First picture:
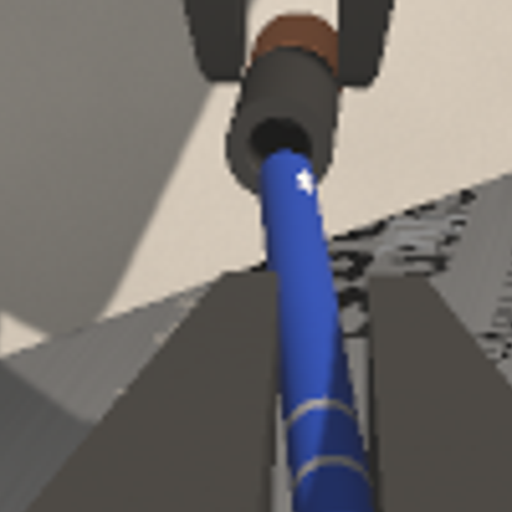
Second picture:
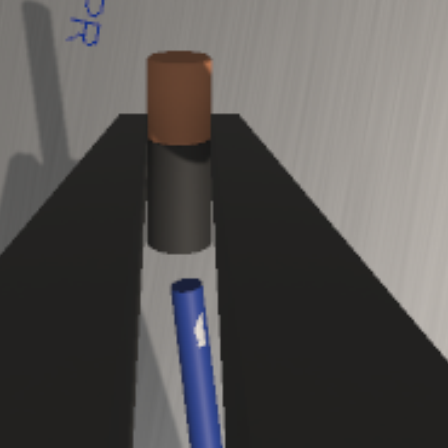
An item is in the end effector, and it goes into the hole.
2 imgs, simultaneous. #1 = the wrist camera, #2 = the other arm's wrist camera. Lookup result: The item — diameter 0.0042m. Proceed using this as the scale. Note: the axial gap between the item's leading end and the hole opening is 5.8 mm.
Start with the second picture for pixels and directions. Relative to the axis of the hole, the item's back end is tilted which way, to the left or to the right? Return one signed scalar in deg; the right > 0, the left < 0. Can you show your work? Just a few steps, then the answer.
Leading end at (186, 285)
10 mm back along its center line: (195, 361)
If it were straight, that would be at (186, 361)
The difference has a component of 9.4 px to the right
At about 7.68 px/mm, that's 9.4 / 7.68 = 1.2 mm
Its back end leans asin(1.2 / 10) = 7° that way, so its leading end points to the left
Final answer: 7
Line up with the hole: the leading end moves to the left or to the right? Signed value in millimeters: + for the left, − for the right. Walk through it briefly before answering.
Leading end at (186, 285), hole at (179, 241)
Gap along the axis ≈ 5.8 mm
Pushed straight in, it lands at (186, 240)
Its miss has a component of 7.2 px to the right
Scale that way ≈ 7.69 px/mm
Offset = 7.2 / 7.69 = 0.9 mm
Final answer: 0.9
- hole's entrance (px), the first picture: (278, 149)
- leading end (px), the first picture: (285, 178)
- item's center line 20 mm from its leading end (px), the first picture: (301, 285)
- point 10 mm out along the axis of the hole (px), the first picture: (268, 196)
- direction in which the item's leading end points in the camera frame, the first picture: [-0.07, -0.16, 0.98]
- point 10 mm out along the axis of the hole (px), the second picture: (179, 317)
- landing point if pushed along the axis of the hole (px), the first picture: (290, 151)
